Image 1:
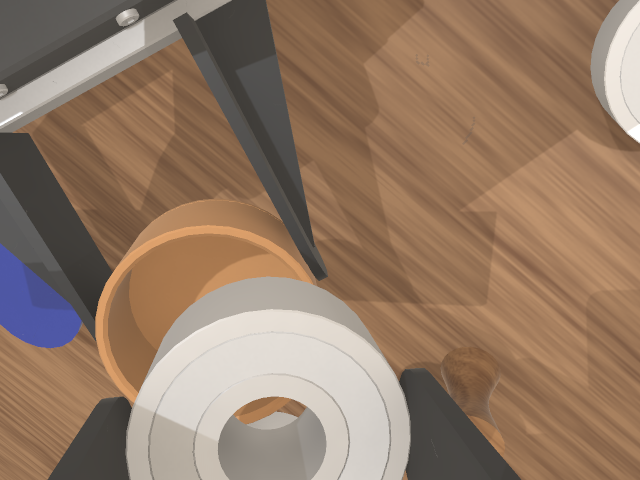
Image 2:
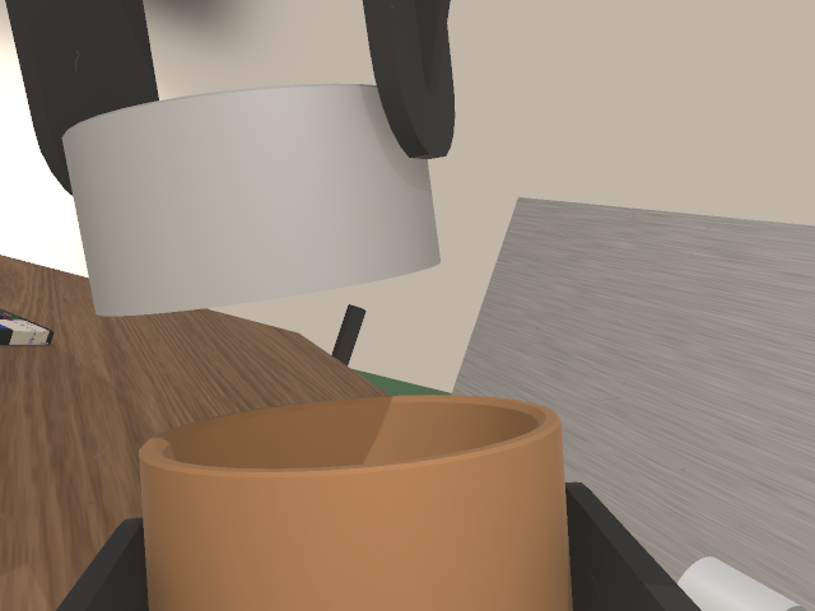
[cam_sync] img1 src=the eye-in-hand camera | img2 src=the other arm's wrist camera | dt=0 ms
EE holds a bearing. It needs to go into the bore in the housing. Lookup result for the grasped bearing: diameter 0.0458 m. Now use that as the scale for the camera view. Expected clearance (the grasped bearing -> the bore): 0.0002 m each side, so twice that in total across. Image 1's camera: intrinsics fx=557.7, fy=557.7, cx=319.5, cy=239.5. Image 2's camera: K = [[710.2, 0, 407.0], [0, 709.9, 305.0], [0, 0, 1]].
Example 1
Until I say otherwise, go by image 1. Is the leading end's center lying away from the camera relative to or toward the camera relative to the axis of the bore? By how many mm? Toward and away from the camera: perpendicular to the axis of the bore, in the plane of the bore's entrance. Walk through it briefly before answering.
Image 1: leading end at x=268, y=388, bore at x=212, y=334
Image 2: leading end at x=275, y=284, bore at x=354, y=423
Let g be the gap along the axis, d the offset away from image 1's camera, and s the offset to the right in image 1
s ≈ 12.6 mm
In image 1 it looks 8.9 mm out along the axis: 0.46 g + 0.88 d - 0.09 s = 8.9
In image 2 it looks 19.6 mm out along the axis: 0.99 g + 0.13 d + 0.09 s = 19.6
Solving: g = 18.4 mm, d = 1.8 mm
=> Away, 1.8 mm
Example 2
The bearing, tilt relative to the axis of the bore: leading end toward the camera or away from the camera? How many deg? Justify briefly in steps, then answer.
If it were straight, the bearing would be seen about 33° from end-on
It's seen about 25° from end-on
Its tail end leans 33 - 25 = 8° toward the camera, so its leading end points away from the camera
=> Away, 8°
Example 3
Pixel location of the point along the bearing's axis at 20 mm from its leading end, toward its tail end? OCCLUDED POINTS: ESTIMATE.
x=272, y=441
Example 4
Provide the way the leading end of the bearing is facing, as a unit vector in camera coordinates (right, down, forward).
[-0.12, -0.17, 0.98]
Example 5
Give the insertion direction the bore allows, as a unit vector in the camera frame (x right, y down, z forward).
[-0.10, -0.30, 0.95]
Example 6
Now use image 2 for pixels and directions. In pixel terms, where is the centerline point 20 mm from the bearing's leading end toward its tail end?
x=251, y=136
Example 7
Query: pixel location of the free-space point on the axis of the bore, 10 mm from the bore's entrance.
x=349, y=344
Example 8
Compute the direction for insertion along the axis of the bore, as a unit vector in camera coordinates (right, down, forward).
[0.06, 1.00, 0.00]
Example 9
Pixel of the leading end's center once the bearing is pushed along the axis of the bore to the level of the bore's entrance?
x=283, y=418
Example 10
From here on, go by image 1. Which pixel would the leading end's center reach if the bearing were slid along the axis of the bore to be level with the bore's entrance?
x=267, y=344
